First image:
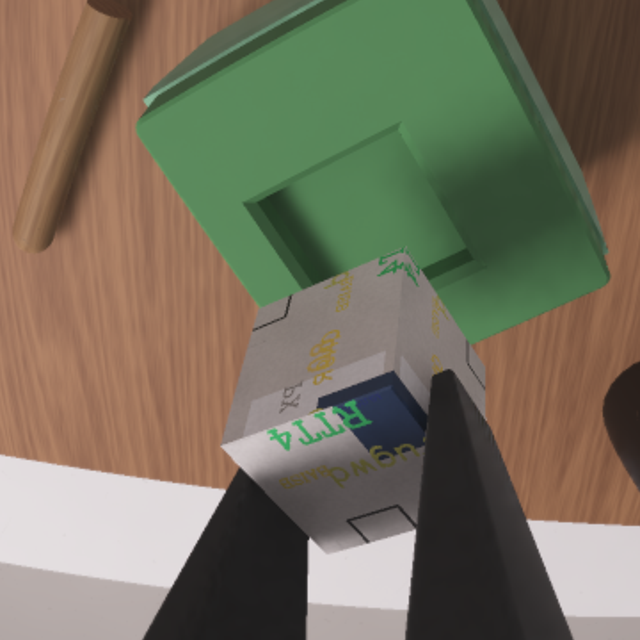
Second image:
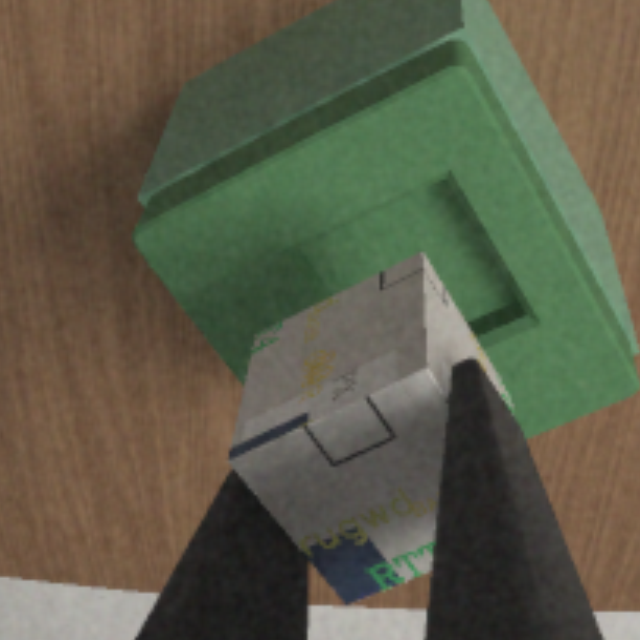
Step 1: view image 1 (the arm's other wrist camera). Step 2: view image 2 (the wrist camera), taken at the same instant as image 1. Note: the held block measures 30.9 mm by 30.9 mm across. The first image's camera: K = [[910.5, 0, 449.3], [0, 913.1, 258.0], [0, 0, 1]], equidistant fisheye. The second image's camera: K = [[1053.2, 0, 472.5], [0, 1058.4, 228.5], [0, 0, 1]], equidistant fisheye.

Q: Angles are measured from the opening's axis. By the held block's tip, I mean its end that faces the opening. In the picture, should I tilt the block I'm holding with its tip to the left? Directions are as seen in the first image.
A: Yes
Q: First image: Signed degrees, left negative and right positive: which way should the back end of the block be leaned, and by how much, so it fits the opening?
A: +1.5°
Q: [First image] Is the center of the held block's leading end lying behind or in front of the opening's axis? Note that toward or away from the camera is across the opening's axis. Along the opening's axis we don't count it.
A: behind
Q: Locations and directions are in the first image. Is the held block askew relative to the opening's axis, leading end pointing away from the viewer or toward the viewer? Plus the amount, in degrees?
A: toward, 5.9°
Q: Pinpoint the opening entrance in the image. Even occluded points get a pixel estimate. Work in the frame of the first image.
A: (365, 235)
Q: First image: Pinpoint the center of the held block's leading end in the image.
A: (373, 337)
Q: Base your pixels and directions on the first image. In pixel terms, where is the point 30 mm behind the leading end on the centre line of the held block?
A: (358, 458)
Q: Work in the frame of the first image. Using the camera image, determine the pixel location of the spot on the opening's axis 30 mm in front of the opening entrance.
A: (356, 314)
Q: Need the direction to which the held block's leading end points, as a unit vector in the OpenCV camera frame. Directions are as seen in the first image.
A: [0.02, -0.58, 0.81]
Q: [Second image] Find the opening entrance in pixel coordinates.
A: (409, 291)
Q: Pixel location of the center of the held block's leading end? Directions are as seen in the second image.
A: (385, 365)
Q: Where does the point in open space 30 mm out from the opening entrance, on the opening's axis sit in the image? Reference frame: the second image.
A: (404, 389)
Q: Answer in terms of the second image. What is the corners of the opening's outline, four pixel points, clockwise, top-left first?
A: (286, 259), (445, 183), (528, 321), (376, 385)
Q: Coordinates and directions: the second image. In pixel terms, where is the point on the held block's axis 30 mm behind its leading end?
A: (383, 477)
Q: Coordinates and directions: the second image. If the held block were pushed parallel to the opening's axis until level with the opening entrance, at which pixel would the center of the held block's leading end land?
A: (393, 268)
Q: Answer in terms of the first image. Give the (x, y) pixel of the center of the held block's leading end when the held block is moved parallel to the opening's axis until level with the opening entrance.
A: (380, 256)
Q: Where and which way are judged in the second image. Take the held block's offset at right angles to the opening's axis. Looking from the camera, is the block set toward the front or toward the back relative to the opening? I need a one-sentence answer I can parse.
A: It is set toward the front.
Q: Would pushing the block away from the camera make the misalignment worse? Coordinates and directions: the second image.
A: No
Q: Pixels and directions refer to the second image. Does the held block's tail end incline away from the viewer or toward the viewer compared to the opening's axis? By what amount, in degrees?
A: toward, 5.8°
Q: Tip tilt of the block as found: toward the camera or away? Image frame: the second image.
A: As found, the tip is tilted 5.8° away from the camera.
